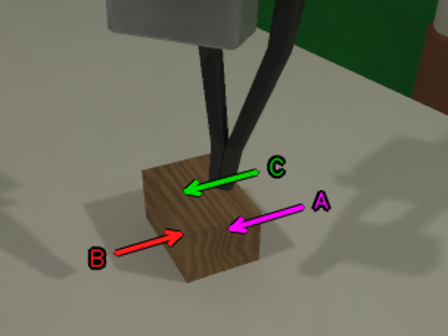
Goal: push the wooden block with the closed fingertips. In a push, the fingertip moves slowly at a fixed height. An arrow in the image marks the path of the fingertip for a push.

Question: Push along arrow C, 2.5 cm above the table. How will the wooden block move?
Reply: It slides, and turns counterclockwise by about 30° (seen from above).
